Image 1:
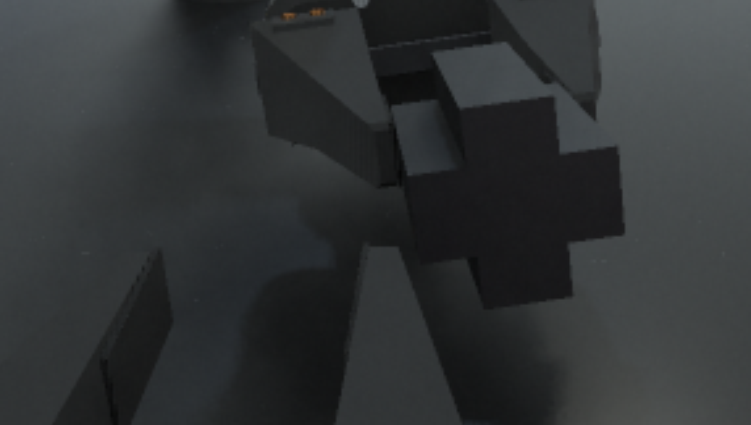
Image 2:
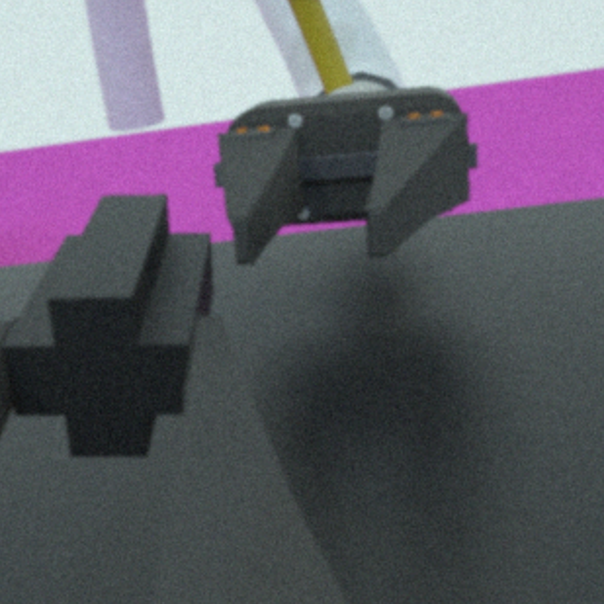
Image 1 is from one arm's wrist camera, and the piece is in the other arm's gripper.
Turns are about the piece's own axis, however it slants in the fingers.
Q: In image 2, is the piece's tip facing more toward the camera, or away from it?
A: Away
